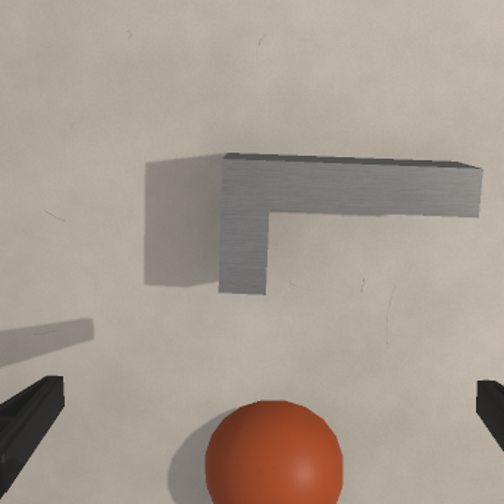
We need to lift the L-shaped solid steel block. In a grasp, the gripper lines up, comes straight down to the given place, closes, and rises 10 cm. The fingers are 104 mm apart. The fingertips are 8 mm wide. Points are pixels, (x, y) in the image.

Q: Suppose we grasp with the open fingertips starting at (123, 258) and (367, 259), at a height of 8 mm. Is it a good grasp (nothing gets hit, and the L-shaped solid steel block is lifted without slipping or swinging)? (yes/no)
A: yes
